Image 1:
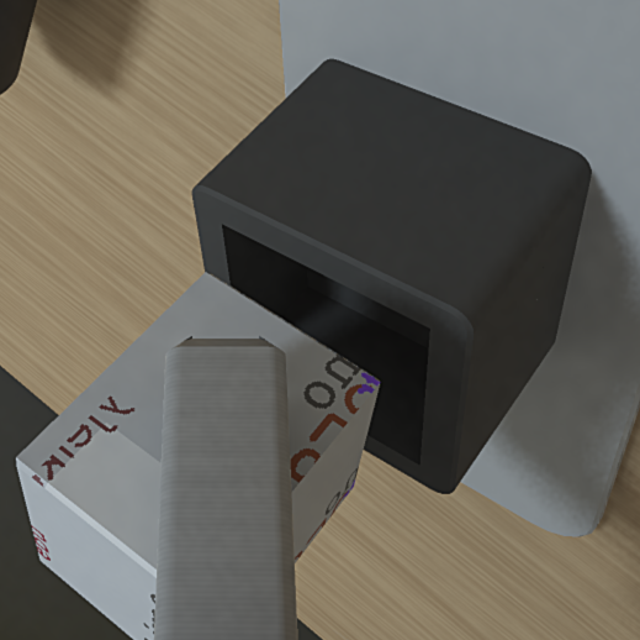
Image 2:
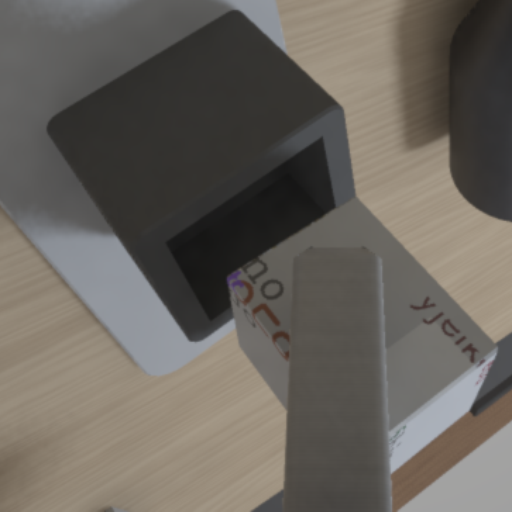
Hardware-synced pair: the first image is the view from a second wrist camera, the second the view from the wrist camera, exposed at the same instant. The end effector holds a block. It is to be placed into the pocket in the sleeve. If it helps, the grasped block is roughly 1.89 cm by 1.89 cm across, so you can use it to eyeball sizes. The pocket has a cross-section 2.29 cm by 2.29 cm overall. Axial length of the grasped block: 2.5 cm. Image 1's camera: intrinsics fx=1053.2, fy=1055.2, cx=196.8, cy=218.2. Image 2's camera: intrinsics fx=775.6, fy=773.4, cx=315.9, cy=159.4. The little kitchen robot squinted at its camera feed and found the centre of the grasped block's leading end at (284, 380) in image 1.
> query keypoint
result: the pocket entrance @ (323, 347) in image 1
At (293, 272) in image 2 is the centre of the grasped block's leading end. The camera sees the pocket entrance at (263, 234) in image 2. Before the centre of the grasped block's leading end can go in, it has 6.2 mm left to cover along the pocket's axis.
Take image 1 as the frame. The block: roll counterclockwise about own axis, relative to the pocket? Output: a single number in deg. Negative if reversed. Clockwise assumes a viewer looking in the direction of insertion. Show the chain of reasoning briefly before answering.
Across its leading end, its midline runs from (206, 328) to (368, 435)
Matched to the pocket, that would run from (206, 335) to (369, 429)
So it's rolled about 7° clockwise
=> -7
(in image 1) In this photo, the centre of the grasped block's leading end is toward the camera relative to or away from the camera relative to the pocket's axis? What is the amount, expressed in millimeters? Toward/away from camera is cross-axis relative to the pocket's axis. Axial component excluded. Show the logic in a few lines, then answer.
Image 1: leading end at (284, 380), pocket at (323, 347)
Image 2: leading end at (293, 272), pocket at (263, 234)
Let g be the gap along the axis, d the offset away from image 1's camera, and s the offset to the right in image 1
s ≈ -0.8 mm
In image 1 it looks 4.8 mm out along the axis: 0.88 g + 0.48 d = 4.8
In image 2 it looks 6.2 mm out along the axis: 0.87 g - 0.41 d - 0.28 s = 6.2
Solving: g = 6.2 mm, d = -1.4 mm
=> 1.4 mm toward
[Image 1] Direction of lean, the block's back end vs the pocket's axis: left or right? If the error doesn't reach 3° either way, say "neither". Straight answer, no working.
neither
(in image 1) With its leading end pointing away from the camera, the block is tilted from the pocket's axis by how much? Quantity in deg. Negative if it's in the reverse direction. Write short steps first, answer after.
If it were straight, the block would be seen about 64° from end-on
It's seen about 62° from end-on
Its back end leans 64 - 62 = 2° toward the camera, so its leading end points away from the camera
=> 2
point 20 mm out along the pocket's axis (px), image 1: (198, 497)
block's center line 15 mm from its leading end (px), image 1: (184, 493)
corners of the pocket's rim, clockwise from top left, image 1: (221, 223), (430, 328), (420, 465), (241, 361)
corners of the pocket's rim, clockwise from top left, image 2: (165, 242), (322, 135), (339, 228), (210, 321)
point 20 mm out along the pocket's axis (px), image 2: (358, 347)
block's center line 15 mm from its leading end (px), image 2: (367, 361)
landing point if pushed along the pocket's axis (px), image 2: (266, 239)
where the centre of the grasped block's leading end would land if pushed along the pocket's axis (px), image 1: (321, 336)
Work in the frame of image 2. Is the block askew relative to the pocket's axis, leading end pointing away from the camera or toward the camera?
toward
